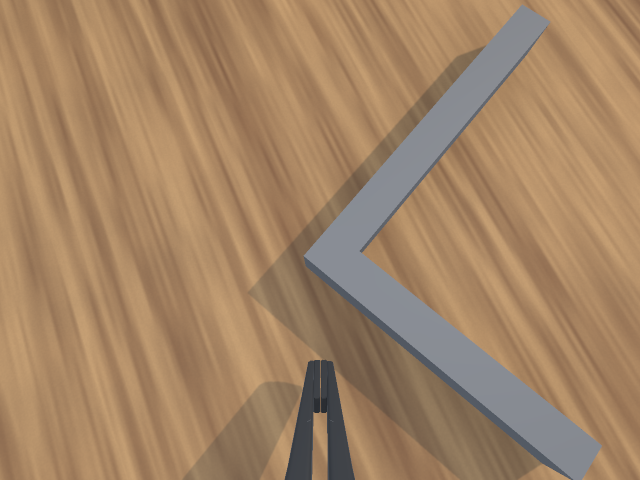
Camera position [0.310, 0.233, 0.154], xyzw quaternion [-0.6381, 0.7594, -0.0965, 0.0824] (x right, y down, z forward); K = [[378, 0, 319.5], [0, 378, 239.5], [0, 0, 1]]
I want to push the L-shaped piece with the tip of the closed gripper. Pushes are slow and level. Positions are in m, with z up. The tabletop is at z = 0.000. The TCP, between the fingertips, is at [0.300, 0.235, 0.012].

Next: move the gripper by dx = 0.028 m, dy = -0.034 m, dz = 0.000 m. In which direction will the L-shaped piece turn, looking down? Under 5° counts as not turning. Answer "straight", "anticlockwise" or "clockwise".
straight

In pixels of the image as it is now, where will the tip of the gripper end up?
[395, 273]

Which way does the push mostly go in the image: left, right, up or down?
up

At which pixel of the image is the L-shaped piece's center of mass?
[438, 221]
